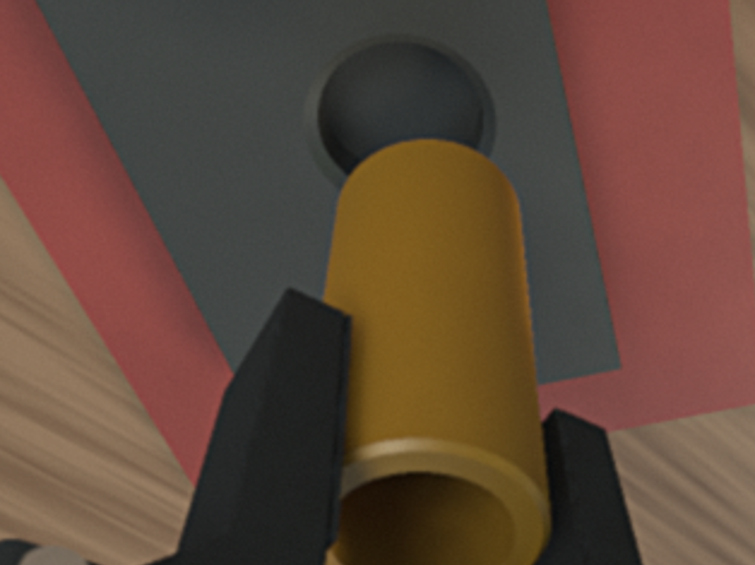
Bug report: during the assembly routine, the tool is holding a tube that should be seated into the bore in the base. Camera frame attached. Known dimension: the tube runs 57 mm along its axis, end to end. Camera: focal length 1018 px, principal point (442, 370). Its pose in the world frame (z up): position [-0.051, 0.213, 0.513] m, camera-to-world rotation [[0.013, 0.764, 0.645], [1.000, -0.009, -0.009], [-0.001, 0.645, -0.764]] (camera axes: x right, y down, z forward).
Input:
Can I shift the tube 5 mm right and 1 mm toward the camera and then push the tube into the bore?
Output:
No. That move goes the wrong way. Shift the tube 5 mm left and 1 mm toward the camera. Then slide it straight in.
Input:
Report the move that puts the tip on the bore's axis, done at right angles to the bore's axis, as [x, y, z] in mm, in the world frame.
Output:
[-1.7, -4.8, 0.0]
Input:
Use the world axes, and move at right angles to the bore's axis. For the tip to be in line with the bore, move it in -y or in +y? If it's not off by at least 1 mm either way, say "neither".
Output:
-y
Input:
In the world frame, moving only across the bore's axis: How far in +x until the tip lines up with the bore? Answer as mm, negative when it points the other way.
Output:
-2
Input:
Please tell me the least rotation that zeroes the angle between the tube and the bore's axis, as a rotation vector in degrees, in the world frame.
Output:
[0, -1, 0]
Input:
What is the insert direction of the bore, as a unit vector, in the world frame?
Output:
[0.00, 0.00, -1.00]
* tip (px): (428, 222)
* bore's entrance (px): (400, 127)
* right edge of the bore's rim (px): (483, 132)
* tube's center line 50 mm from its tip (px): (422, 486)
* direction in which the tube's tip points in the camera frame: [0.00, -0.66, 0.75]
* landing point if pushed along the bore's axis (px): (430, 137)
